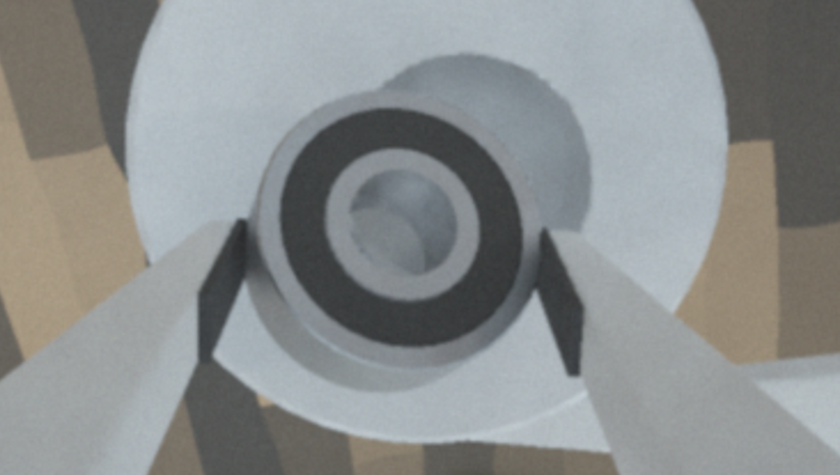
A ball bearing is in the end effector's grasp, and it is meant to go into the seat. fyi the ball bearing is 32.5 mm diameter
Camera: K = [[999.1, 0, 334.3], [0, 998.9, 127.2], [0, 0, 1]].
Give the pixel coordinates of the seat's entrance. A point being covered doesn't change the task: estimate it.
[465, 180]
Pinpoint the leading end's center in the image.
[375, 256]
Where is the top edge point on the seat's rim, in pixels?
[467, 54]
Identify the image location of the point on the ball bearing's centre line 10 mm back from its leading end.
[396, 230]
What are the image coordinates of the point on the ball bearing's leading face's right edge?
[502, 264]
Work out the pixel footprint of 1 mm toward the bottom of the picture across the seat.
7.7
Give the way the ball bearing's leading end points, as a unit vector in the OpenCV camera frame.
[-0.20, 0.41, 0.89]
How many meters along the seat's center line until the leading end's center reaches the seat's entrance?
Hard to tell when looking along the axis: roughly 0.0000 to 0.0110 m. A look from the side would settle it.
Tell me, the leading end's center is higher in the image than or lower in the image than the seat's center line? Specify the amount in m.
Lower, 0.0081 m
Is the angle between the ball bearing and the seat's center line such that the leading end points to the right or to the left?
Left
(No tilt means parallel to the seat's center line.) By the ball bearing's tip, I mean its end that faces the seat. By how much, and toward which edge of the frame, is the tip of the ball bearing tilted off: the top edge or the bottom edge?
29° toward the bottom edge
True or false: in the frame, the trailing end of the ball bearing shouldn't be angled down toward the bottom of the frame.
False
